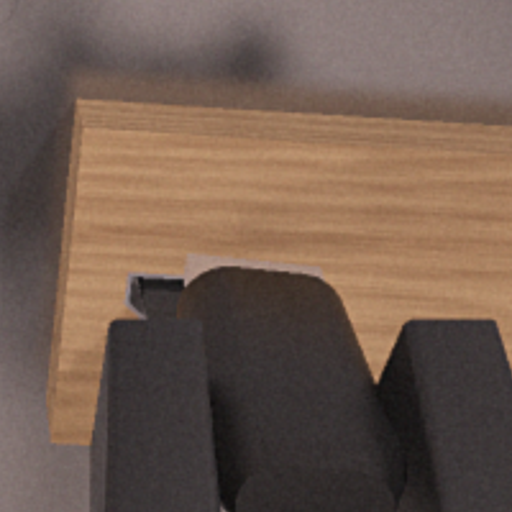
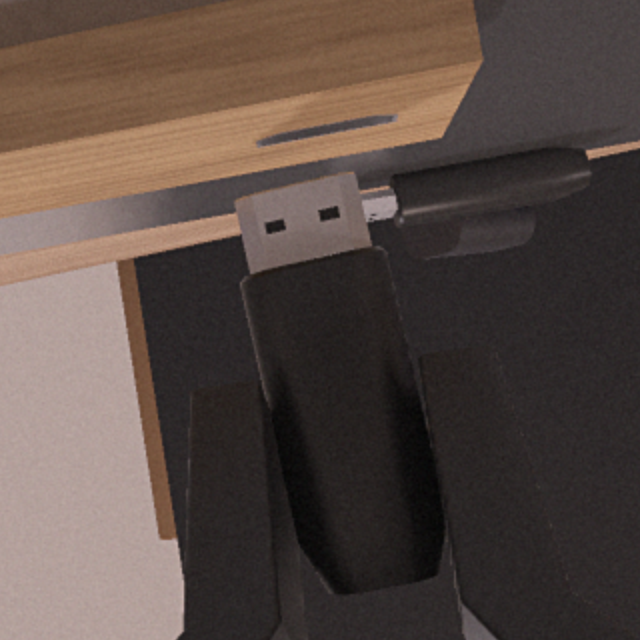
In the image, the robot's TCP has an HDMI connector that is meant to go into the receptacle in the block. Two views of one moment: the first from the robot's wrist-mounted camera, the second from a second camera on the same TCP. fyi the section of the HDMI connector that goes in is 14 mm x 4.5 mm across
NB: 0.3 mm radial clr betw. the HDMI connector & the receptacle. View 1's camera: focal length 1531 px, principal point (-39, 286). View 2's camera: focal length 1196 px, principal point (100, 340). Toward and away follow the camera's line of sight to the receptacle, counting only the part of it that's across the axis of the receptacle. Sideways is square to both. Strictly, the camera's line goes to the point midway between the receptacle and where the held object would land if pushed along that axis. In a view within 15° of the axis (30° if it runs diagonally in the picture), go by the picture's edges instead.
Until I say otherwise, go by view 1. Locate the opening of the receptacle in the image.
(195, 301)
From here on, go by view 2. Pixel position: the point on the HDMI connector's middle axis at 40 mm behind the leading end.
(371, 529)
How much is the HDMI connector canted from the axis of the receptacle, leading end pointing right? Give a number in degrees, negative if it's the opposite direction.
-3.5
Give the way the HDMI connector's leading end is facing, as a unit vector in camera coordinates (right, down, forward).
[-0.21, -0.98, 0.05]
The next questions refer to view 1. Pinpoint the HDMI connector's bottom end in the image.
(249, 278)
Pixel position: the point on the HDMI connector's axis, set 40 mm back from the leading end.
(303, 470)
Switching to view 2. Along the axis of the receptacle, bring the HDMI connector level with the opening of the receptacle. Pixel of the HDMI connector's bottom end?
(287, 145)
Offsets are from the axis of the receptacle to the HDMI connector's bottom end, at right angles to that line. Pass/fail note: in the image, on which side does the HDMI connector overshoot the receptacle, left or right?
Left
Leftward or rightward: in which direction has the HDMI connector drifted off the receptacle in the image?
Leftward
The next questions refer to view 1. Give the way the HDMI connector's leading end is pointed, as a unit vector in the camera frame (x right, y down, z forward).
[0.06, -0.40, 0.92]
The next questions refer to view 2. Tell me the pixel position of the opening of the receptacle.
(326, 129)
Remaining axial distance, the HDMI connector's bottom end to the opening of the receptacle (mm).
4.8 mm
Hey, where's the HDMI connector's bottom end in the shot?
(293, 186)
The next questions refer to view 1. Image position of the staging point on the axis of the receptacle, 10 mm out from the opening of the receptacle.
(208, 341)
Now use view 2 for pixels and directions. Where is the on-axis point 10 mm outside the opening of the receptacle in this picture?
(341, 218)
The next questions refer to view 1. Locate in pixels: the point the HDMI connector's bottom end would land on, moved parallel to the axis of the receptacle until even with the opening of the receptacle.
(242, 260)
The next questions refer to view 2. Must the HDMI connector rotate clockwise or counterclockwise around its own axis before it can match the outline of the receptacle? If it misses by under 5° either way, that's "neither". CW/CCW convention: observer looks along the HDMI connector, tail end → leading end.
neither
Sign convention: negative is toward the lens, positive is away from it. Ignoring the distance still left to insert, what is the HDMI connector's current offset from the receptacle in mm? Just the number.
5.1
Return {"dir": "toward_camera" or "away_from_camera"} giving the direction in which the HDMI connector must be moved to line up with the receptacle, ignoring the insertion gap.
{"dir": "toward_camera"}
